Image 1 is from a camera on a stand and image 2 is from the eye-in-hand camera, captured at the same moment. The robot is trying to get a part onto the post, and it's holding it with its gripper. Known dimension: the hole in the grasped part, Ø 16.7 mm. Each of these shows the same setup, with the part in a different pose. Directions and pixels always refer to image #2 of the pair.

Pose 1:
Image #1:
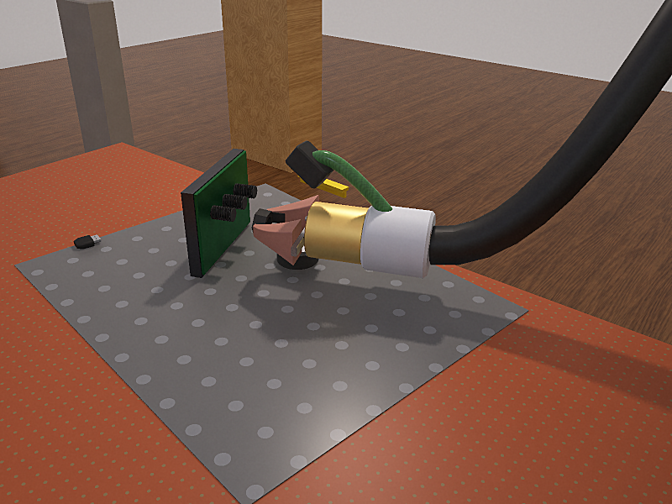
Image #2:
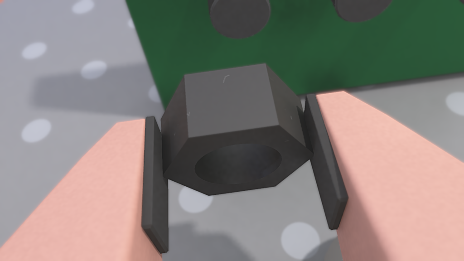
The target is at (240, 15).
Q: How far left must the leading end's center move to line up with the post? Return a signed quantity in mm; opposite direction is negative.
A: -6
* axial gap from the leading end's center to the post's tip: 29 mm

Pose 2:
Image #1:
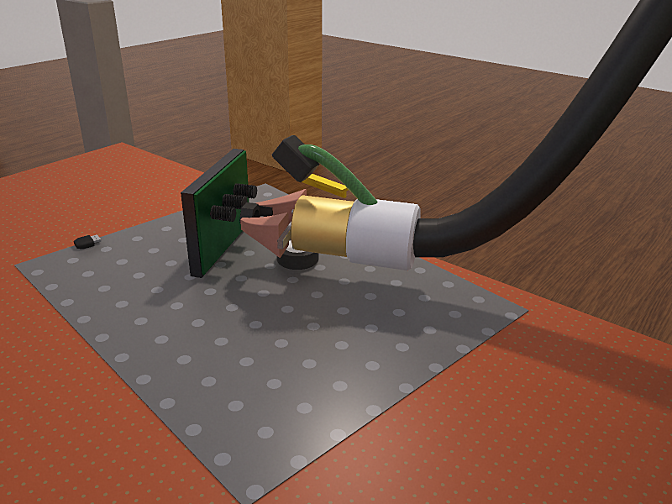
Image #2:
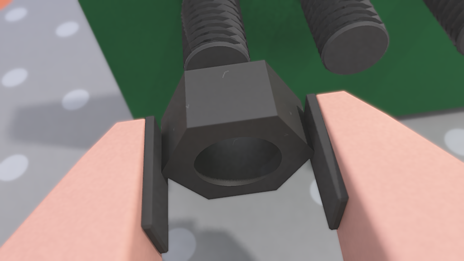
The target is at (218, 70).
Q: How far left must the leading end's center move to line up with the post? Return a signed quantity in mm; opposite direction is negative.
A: 2
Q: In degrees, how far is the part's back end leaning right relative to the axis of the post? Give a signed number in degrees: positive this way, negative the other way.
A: 0.0
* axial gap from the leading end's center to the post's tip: 12 mm

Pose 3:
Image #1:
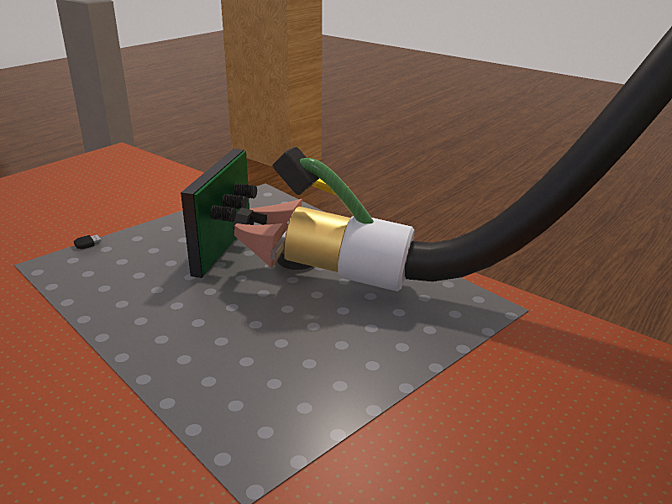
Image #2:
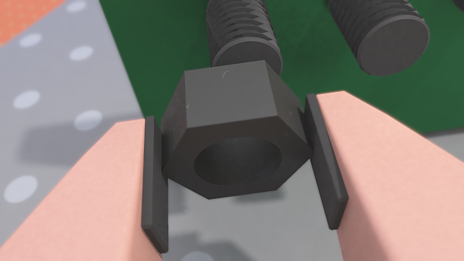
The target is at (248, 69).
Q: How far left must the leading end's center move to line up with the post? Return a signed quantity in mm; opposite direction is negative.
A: -5
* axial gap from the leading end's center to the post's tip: 7 mm

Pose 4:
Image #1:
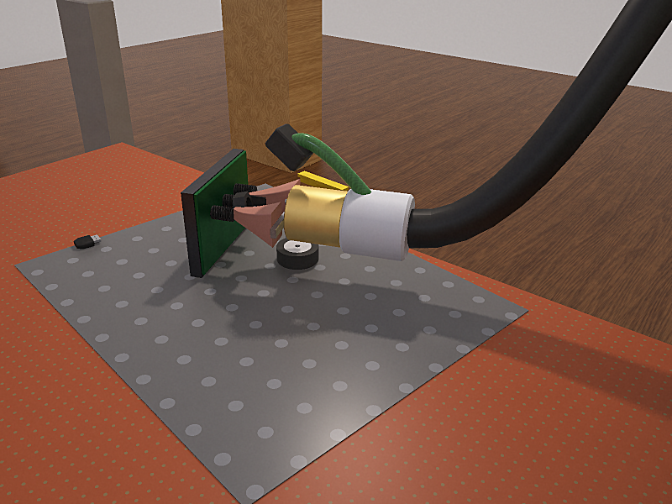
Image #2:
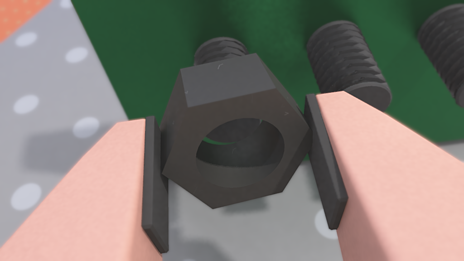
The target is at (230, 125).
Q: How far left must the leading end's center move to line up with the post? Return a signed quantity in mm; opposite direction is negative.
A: 0
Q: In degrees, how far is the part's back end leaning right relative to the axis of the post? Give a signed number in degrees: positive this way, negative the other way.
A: 6.7
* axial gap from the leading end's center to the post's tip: 5 mm

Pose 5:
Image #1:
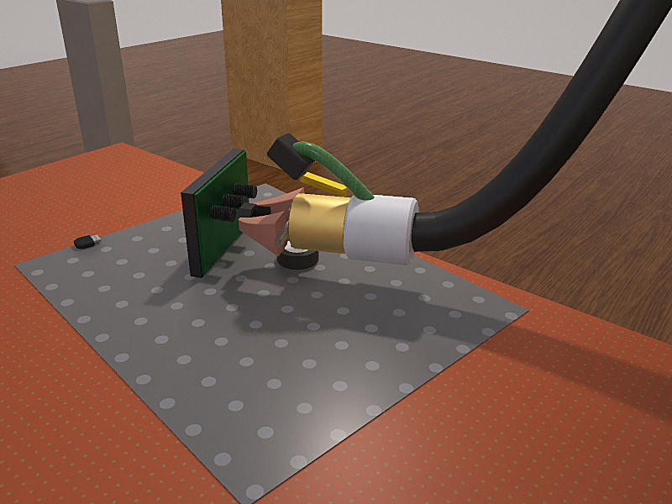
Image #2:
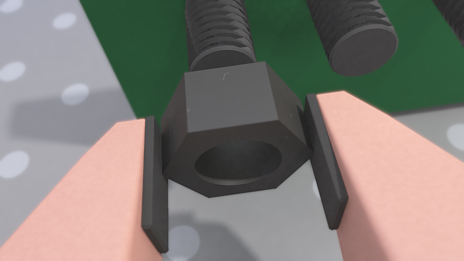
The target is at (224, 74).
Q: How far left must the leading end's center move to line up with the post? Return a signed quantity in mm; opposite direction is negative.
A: 0
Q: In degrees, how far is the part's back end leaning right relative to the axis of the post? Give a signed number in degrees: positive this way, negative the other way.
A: -0.1
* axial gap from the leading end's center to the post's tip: 10 mm

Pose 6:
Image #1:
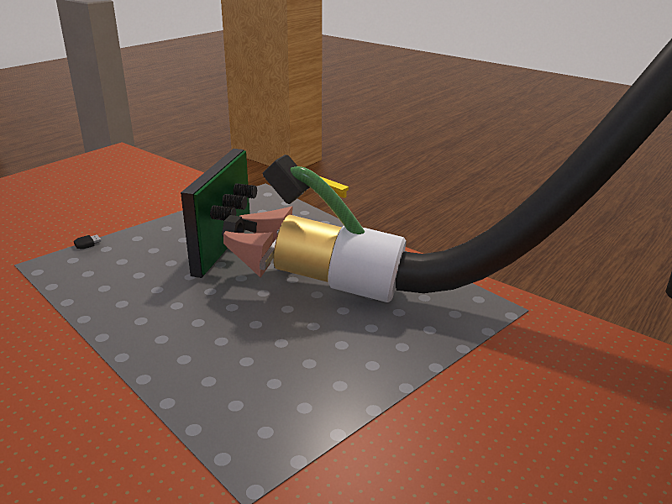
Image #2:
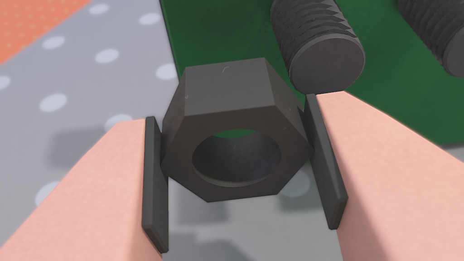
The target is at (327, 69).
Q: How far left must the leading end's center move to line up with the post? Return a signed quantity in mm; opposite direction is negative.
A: -21
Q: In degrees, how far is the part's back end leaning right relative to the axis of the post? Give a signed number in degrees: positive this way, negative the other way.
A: -1.5
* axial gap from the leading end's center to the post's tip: 1 mm
